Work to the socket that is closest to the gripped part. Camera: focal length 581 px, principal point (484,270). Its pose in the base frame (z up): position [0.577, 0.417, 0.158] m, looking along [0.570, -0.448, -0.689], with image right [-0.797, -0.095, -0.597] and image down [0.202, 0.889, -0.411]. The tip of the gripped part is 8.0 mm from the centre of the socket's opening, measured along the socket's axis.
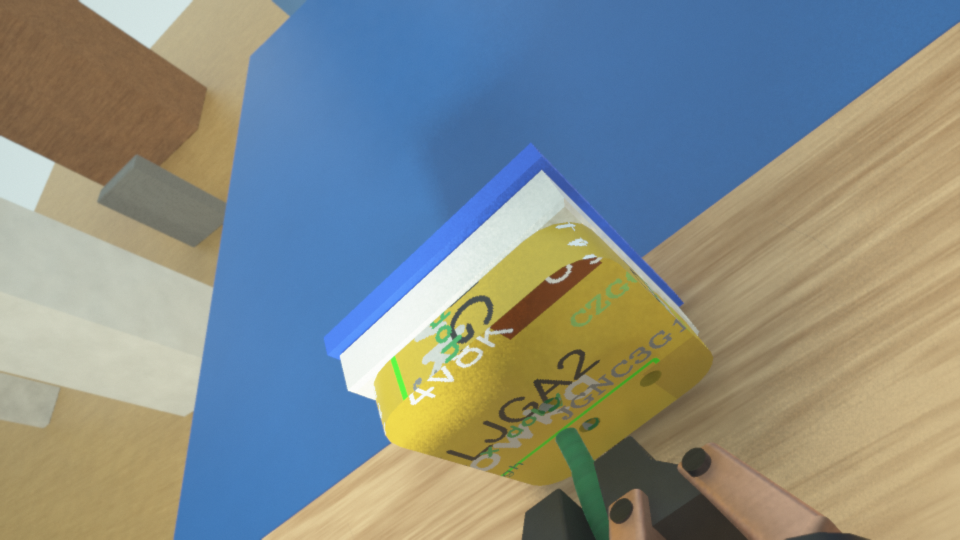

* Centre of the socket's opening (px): (549,405)
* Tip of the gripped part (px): (565,434)
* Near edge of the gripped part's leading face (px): (563,429)
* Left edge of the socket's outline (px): (538,411)
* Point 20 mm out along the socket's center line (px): (589,481)
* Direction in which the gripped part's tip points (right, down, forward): [-0.35, -0.64, 0.68]
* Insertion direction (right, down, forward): [-0.35, -0.64, 0.68]
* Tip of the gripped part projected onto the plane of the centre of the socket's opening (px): (550,406)
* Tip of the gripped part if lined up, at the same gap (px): (564,434)
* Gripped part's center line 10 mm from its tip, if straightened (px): (586,473)
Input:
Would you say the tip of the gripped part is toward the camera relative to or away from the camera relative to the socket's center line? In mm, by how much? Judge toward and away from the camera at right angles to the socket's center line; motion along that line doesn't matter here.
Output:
Away, 0.4 mm
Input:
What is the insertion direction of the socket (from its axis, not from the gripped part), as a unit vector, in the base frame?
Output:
[0.54, -0.84, 0.00]
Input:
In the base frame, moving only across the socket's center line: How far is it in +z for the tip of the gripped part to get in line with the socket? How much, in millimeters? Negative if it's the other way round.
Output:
0.4
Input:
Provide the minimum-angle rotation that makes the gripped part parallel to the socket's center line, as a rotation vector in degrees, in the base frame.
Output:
[0, 0, 0]
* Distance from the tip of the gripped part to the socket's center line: 0.4 mm
